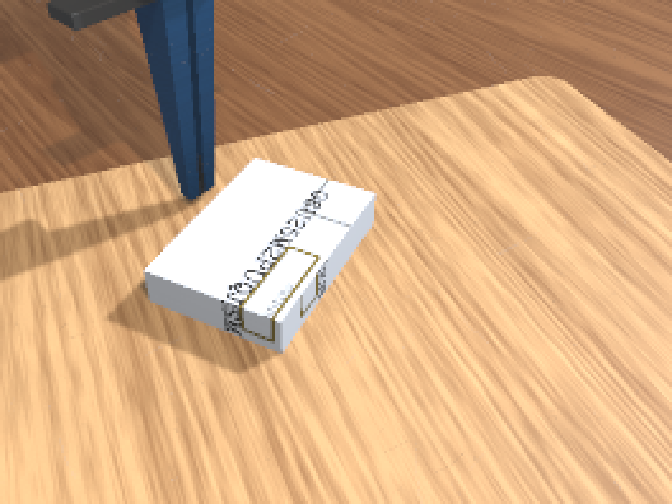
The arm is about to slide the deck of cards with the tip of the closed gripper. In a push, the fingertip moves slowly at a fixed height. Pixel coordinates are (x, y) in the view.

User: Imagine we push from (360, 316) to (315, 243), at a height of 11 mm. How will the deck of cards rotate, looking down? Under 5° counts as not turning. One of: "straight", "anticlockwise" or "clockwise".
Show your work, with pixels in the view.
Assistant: In the view, it goes mostly up.
The center of mass is at (266, 245). Projected to the push's height, it's at (266, 240).
The push's line passes right of the center of mass.
Pushing up, right of the center of mass, turns it counterclockwise.
Answer: anticlockwise
